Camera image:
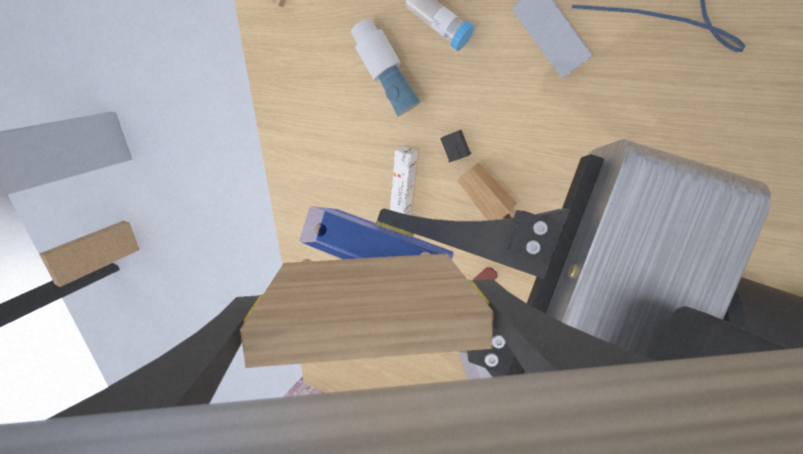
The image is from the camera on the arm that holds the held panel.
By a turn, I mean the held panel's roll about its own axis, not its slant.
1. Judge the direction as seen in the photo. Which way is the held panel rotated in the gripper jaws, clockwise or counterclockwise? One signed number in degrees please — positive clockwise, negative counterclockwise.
0
